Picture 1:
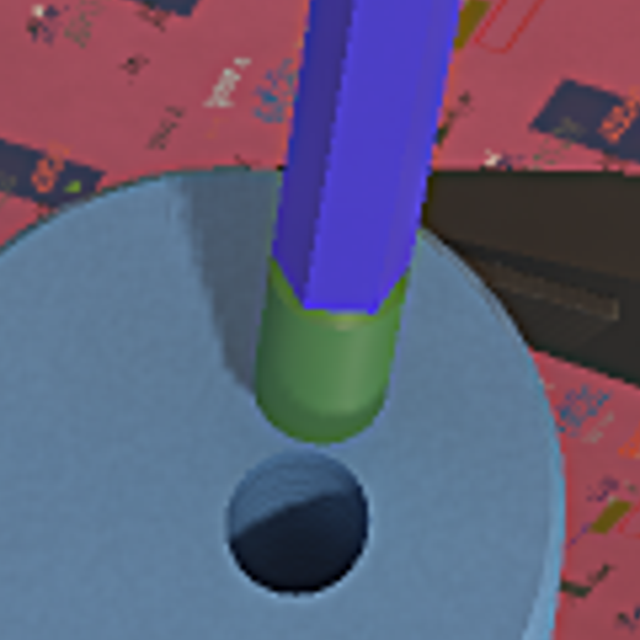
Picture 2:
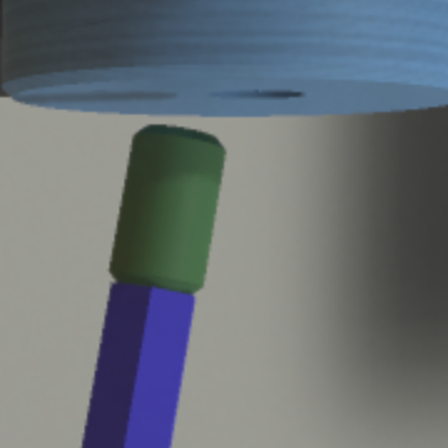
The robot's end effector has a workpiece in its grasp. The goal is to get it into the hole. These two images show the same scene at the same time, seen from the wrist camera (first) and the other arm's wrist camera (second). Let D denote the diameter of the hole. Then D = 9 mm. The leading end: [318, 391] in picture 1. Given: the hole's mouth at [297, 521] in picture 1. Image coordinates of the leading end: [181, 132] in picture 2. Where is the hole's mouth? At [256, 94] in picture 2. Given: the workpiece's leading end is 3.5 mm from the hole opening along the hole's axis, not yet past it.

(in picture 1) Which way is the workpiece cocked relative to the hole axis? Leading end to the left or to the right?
Left
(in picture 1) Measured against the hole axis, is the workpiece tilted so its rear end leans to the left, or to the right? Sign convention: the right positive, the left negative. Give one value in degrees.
5.6
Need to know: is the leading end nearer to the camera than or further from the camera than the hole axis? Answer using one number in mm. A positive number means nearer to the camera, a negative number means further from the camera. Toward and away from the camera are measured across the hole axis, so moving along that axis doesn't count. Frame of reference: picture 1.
-7
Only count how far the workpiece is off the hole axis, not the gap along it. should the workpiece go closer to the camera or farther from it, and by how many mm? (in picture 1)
closer to the camera, 7 mm
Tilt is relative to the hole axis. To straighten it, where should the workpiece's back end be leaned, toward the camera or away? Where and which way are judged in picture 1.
It should be leaned toward the camera.
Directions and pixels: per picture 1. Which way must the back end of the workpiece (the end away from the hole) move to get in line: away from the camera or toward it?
Toward it
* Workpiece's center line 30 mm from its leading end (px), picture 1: [369, 96]
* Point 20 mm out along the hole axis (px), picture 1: [296, 387]
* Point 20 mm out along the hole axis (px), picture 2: [257, 317]
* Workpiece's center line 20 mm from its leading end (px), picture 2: [142, 356]
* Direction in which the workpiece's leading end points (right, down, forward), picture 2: [0.16, -0.96, 0.24]
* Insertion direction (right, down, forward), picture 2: [0.00, -0.99, 0.15]
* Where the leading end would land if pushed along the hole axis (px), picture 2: [181, 93]
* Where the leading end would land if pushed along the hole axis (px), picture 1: [318, 414]
